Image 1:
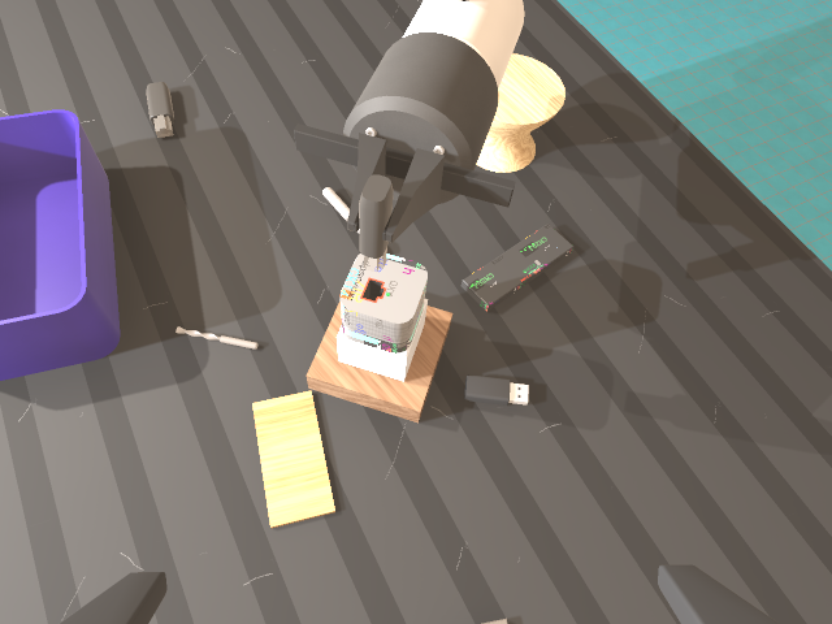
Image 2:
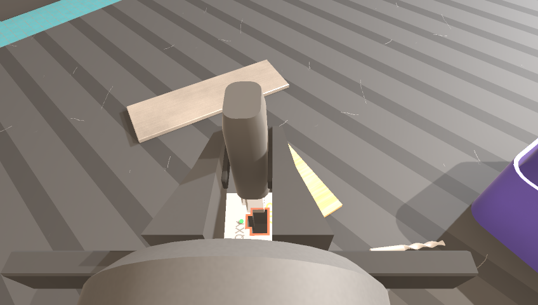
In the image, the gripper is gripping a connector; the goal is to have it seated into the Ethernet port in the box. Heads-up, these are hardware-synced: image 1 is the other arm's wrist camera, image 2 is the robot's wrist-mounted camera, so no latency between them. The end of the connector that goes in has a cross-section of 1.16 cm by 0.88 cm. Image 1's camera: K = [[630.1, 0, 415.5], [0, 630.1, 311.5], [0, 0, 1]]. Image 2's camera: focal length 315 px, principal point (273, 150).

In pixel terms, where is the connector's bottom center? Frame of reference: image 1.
(374, 262)
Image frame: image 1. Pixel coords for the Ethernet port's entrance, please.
(372, 290)
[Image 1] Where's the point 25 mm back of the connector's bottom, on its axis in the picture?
(375, 230)
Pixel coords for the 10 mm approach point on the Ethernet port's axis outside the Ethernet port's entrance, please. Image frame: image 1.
(372, 279)
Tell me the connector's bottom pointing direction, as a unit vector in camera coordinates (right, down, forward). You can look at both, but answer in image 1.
[-0.07, 0.52, 0.85]
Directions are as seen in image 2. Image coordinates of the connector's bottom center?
(256, 199)
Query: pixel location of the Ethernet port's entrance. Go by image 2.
(259, 221)
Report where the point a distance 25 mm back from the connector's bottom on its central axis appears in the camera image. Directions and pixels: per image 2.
(251, 163)
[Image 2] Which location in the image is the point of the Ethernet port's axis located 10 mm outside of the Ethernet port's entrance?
(258, 210)
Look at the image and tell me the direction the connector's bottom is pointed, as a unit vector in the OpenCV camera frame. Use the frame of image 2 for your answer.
[0.03, 0.63, 0.78]
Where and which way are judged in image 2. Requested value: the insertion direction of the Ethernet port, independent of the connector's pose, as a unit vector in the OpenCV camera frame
[0.02, 0.63, 0.78]
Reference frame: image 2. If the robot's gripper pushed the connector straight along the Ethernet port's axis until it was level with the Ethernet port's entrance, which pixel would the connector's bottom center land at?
(259, 225)
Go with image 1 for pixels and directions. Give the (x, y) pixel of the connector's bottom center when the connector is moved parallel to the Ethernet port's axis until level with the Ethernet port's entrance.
(374, 287)
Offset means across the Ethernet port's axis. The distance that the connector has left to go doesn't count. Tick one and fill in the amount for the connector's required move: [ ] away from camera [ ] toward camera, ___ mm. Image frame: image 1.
Toward camera, 1.8 mm
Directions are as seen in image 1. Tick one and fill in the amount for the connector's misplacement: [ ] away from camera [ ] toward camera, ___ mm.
Away from camera, 1.8 mm
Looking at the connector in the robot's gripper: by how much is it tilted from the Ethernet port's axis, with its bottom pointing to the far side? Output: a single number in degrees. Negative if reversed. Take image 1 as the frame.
0
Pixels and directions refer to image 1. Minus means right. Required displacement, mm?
0.8 mm
